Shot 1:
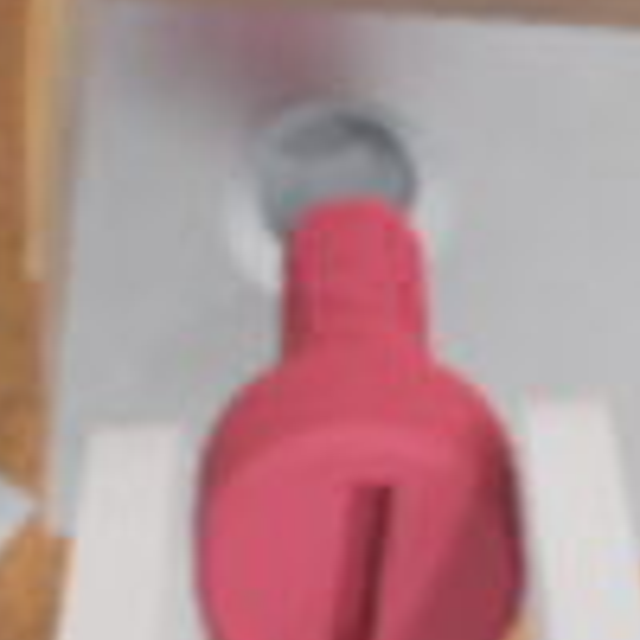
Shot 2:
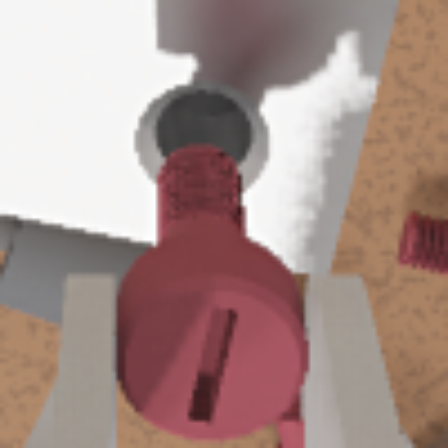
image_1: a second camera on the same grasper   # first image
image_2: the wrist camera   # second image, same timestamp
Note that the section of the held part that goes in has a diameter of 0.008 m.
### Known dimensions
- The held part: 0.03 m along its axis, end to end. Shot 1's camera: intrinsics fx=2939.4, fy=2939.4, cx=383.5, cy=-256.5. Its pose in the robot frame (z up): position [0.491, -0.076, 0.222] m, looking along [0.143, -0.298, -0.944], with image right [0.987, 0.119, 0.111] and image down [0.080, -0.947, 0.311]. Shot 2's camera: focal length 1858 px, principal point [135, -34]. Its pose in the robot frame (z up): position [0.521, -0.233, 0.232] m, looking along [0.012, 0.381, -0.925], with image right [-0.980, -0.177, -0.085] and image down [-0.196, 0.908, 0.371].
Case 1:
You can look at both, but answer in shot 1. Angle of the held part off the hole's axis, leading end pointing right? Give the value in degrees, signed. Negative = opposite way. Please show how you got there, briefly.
Leading end at [351, 258]
20 mm back along its center line: [356, 461]
If it were straight, that would be at [393, 458]
The difference has a component of 36.8 px left
At about 20.95 px/mm, that's 36.8 / 20.95 = 1.8 mm
Its rear end leans asin(1.8 / 20) = 5° that way, so its leading end points right
Final answer: +5
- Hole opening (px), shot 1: [339, 205]
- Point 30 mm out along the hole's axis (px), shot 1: [401, 499]
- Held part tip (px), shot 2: [198, 180]
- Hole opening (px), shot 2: [202, 143]
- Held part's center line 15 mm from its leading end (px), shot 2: [205, 265]
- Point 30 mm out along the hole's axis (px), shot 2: [183, 314]
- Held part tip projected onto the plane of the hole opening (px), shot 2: [202, 146]
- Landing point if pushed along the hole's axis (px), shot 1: [338, 200]
